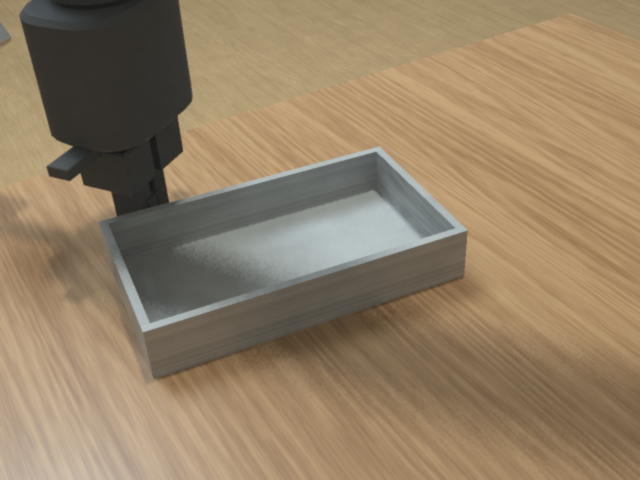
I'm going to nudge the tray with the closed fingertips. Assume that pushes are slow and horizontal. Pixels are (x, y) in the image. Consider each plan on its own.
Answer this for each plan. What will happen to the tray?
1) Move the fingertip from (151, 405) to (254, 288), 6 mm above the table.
It slides, and turns clockwise by about 20° (seen from above).
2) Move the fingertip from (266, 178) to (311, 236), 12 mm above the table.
It slides, and turns clockwise by about 20° (seen from above).
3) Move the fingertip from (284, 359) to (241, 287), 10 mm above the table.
It slides, and turns clockwise by about 20° (seen from above).
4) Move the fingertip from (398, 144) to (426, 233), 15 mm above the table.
It slides, and turns clockwise by about 15° (seen from above).
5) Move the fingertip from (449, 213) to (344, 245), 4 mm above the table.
It slides along with almost no turn.
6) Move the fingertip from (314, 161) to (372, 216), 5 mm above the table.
It slides, and turns clockwise by about 20° (seen from above).
